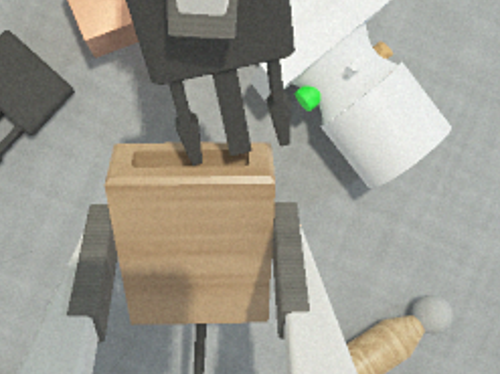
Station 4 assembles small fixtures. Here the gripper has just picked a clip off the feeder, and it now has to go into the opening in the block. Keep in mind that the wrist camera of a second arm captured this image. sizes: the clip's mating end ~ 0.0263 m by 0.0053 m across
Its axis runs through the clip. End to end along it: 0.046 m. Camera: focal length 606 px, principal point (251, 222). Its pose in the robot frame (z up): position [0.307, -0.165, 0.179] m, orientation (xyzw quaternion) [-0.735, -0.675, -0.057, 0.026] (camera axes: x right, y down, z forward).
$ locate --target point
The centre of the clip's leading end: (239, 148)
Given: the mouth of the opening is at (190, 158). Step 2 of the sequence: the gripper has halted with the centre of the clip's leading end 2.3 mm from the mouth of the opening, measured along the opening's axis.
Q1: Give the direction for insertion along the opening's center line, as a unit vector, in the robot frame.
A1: [0.77, 0.00, -0.64]
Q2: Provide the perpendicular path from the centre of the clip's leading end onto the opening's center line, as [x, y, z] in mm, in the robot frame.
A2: [-0.3, -11.7, -0.4]
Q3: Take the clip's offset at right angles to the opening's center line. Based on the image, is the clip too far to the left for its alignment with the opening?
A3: No
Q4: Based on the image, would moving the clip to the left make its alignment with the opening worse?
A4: No
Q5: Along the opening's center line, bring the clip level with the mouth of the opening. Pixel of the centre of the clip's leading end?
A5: (239, 155)
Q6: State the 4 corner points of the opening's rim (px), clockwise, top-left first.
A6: (133, 150), (248, 149), (249, 166), (130, 167)
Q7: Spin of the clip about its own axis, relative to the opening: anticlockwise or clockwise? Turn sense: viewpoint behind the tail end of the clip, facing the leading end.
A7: Anticlockwise
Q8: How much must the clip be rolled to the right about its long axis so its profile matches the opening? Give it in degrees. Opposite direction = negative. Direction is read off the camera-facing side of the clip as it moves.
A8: -7
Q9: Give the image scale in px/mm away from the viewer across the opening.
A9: 2.5
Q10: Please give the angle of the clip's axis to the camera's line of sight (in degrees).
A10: 49 degrees
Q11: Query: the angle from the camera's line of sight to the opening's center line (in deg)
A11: 54 degrees
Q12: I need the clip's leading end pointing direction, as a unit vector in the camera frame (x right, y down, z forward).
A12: [0.14, 0.66, 0.74]
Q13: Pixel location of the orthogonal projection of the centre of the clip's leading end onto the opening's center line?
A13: (190, 150)
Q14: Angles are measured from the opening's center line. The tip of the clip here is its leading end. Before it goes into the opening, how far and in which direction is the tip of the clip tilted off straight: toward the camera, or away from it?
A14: 6° away from the camera
